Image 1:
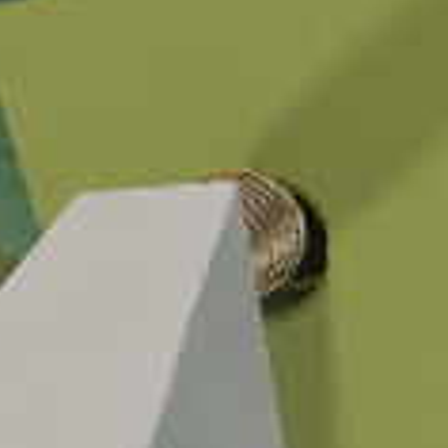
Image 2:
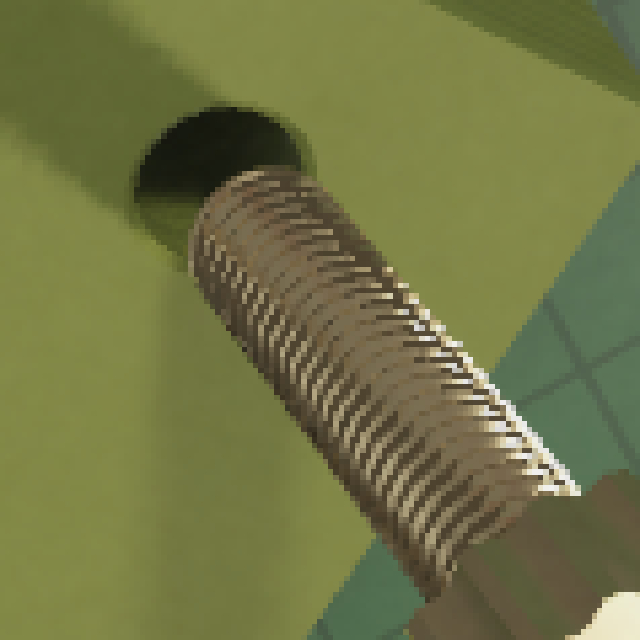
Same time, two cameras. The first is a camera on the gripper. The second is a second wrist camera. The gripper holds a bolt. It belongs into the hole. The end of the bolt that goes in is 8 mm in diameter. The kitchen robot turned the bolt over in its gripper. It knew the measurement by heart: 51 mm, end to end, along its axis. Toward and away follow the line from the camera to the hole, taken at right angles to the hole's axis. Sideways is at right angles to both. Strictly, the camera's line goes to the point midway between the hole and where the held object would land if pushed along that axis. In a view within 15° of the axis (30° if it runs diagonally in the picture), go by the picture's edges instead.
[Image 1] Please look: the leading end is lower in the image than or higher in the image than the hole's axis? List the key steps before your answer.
Leading end at (246, 230), hole at (259, 250)
Gap along the axis ≈ 2.8 mm
Pushed straight in, it lands at (257, 222)
Its miss has a component of 28.2 px toward the top of the picture
Scale that way ≈ 15.81 px/mm
Offset = 28.2 / 15.81 = 1.8 mm
Final answer: Higher
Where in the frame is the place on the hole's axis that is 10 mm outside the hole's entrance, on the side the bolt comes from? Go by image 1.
(218, 282)
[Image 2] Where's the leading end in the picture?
(261, 238)
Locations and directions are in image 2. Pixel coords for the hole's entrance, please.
(222, 190)
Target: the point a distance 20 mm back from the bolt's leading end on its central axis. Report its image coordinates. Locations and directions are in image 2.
(404, 421)
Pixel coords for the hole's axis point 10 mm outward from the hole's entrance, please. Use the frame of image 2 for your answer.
(271, 294)
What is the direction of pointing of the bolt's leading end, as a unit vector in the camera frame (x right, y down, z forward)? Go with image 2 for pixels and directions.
[-0.28, -0.51, 0.82]
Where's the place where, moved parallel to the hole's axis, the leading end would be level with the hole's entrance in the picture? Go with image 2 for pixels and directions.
(247, 209)
